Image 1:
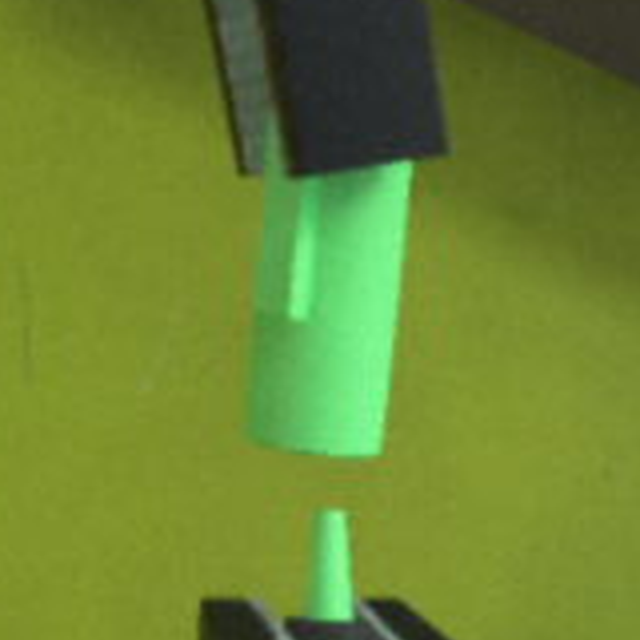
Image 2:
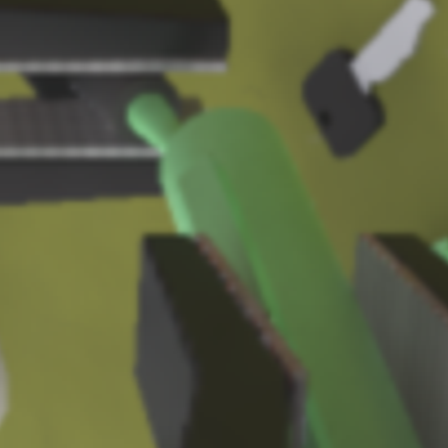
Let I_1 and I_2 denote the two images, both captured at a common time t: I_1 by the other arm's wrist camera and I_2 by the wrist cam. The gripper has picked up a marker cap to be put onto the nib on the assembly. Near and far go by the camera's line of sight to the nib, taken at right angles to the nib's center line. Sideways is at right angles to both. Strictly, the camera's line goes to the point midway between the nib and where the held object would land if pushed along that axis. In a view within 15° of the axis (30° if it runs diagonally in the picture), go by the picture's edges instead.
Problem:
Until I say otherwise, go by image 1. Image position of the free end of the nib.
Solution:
(328, 511)
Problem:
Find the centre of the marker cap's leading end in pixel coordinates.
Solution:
(309, 444)
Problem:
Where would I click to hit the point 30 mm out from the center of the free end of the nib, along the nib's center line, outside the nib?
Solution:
(324, 147)
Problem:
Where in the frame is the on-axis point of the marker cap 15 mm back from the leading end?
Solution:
(329, 263)
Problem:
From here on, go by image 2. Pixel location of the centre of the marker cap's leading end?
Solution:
(223, 162)
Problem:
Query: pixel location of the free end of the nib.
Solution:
(182, 150)
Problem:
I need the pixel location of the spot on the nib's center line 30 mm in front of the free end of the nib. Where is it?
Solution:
(324, 314)
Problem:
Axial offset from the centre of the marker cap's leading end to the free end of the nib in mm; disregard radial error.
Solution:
5.4 mm
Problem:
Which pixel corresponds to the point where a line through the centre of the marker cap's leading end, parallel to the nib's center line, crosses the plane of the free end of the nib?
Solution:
(200, 137)
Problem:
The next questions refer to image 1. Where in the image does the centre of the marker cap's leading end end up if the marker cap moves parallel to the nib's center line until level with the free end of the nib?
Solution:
(309, 510)
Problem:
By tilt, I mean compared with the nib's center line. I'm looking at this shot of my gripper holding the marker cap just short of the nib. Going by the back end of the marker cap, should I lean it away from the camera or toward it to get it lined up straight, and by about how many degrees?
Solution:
Away from the camera, 10°
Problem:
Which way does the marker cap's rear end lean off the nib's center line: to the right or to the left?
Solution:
Right
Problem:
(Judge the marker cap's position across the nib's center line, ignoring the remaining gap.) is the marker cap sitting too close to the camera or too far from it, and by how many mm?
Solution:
too far from the camera, 1.4 mm
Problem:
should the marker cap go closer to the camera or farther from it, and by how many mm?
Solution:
closer to the camera, 1.4 mm
